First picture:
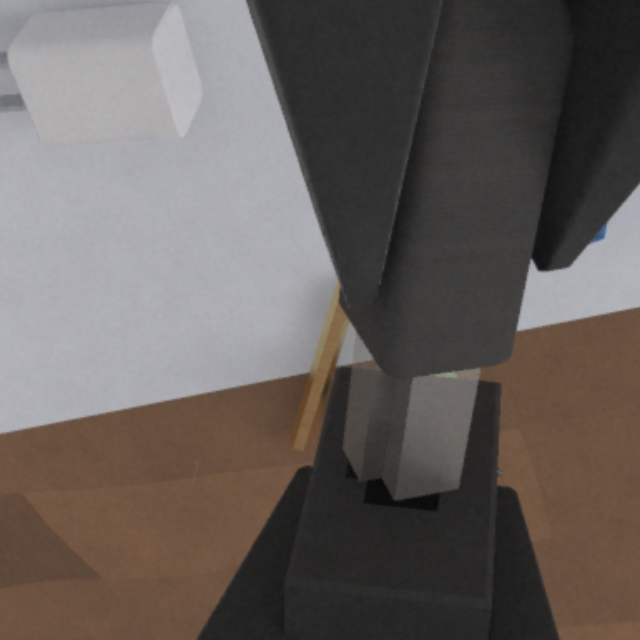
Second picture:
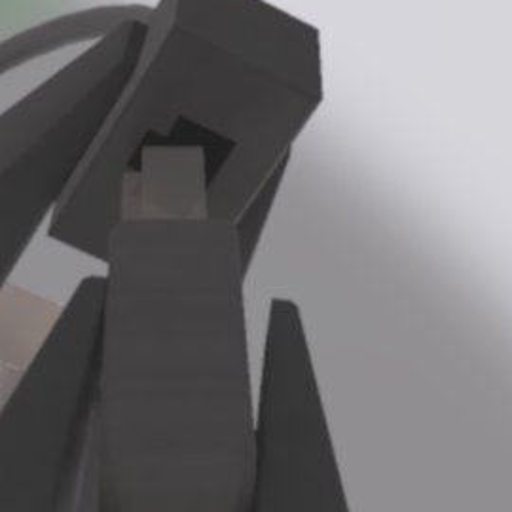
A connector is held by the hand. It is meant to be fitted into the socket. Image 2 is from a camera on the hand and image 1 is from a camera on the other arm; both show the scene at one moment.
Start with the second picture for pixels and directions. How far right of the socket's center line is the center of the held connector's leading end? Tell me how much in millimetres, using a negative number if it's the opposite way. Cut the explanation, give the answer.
-0.9
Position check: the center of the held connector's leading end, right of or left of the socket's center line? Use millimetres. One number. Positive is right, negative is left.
-0.9
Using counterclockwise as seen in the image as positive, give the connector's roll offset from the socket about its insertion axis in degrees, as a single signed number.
28
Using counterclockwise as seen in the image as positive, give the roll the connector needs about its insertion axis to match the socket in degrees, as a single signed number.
-28
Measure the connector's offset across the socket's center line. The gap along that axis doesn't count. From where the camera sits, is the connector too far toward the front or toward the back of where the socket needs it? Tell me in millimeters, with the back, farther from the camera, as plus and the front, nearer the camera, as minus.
+1.4 mm
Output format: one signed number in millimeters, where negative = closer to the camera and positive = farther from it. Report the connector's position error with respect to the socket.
1.4
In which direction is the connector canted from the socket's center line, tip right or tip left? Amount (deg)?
left, 4°
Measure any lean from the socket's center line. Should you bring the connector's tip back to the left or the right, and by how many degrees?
The right, 4°
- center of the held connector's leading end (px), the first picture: (403, 457)
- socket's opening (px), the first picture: (406, 464)
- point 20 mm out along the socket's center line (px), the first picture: (417, 299)
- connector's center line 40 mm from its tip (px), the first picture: (461, 74)
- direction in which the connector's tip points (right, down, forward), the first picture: [-0.11, 0.86, 0.51]
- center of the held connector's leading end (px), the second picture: (172, 189)
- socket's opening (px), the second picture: (182, 168)
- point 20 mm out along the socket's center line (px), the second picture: (170, 279)
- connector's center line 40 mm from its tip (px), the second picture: (176, 450)
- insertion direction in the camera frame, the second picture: [0.03, -0.50, 0.86]
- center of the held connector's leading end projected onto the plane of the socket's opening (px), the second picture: (174, 178)
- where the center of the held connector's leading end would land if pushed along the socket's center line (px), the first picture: (402, 475)
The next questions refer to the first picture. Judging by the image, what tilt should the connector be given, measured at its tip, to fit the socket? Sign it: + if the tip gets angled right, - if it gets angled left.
4°
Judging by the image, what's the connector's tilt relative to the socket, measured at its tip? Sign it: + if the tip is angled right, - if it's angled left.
-4°
